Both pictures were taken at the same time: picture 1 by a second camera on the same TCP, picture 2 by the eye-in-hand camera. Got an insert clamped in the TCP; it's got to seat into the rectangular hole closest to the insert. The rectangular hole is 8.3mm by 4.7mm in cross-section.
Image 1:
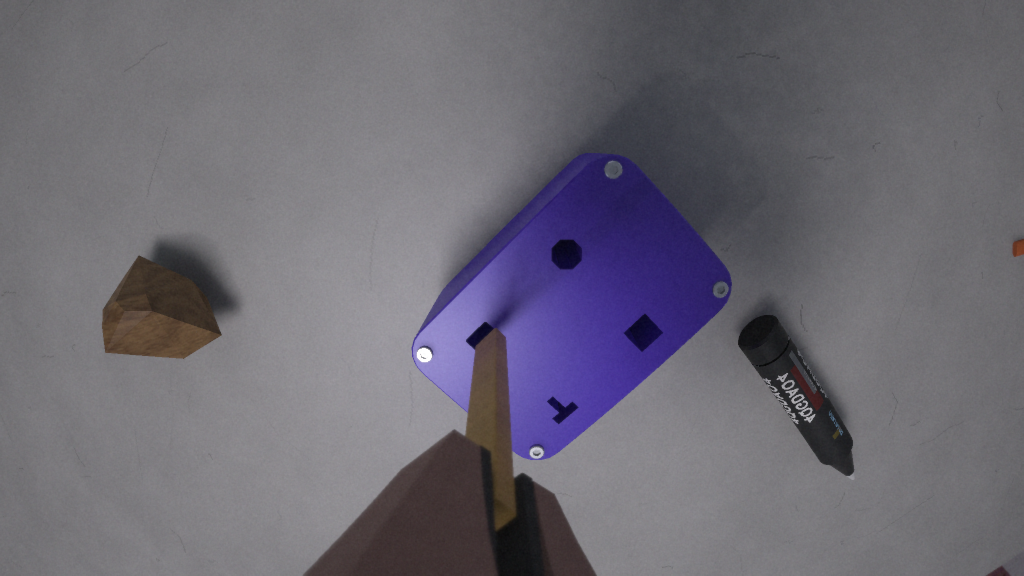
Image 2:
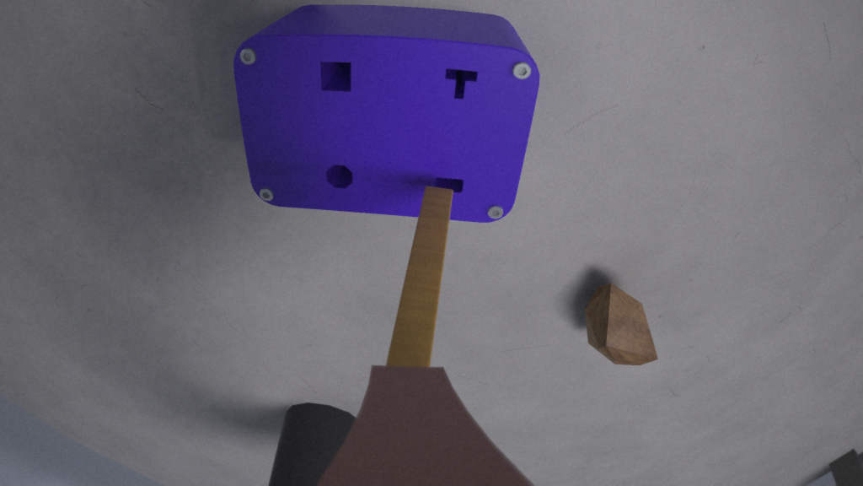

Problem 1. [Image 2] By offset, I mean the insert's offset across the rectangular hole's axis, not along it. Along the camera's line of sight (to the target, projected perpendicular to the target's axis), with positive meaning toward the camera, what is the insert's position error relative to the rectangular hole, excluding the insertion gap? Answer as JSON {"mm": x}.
{"mm": 1.7}
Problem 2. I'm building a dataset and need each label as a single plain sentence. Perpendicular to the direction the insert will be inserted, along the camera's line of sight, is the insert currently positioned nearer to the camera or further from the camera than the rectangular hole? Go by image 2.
It is positioned nearer to the camera.
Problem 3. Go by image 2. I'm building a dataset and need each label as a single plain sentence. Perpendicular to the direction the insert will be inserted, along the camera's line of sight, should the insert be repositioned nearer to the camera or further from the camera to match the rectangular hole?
It should be repositioned further from the camera.
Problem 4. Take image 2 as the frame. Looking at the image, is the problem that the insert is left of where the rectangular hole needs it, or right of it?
It's left of it.
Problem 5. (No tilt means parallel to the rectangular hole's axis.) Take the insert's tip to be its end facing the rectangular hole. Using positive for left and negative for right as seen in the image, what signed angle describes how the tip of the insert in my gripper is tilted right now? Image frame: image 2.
-4°
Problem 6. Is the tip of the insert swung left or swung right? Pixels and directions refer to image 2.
It's swung right.
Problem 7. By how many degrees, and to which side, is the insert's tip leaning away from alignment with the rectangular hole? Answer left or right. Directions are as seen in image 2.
4 degrees, right
